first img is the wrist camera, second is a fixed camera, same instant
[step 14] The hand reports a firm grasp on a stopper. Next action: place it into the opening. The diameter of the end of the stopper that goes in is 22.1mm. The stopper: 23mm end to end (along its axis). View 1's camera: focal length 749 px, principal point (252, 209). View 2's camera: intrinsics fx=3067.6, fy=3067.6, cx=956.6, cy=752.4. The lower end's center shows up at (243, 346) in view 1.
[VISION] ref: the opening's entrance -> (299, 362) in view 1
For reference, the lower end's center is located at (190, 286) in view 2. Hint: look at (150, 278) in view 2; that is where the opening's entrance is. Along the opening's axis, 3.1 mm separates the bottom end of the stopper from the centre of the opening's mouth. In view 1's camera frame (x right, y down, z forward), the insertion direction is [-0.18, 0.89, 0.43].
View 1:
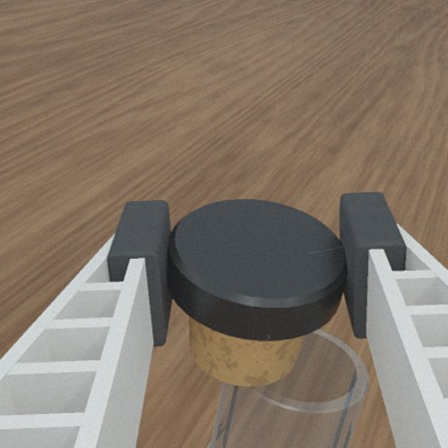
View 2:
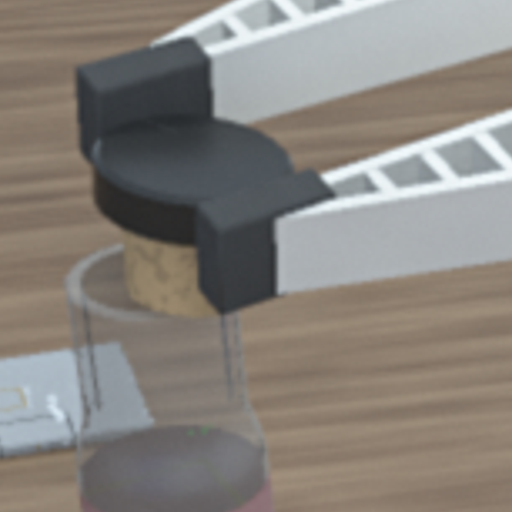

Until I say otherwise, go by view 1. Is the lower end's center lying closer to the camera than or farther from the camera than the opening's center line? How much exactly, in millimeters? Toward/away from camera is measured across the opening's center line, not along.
3.6 mm closer
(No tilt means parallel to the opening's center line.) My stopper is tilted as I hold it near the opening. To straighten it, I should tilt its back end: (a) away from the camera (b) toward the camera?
a
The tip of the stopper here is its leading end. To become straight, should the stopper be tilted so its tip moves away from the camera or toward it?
It should be tilted so its tip moves toward the camera.
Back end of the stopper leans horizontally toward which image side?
Left
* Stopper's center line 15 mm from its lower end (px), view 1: (253, 283)
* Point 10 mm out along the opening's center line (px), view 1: (310, 319)
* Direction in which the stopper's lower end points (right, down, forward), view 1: [-0.13, 0.84, 0.53]
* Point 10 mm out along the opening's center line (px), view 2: (143, 223)
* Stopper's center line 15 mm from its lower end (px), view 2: (193, 203)
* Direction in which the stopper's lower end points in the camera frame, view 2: [-0.17, 0.80, 0.57]
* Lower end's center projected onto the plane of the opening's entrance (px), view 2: (192, 303)
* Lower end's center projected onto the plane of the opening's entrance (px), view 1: (240, 359)
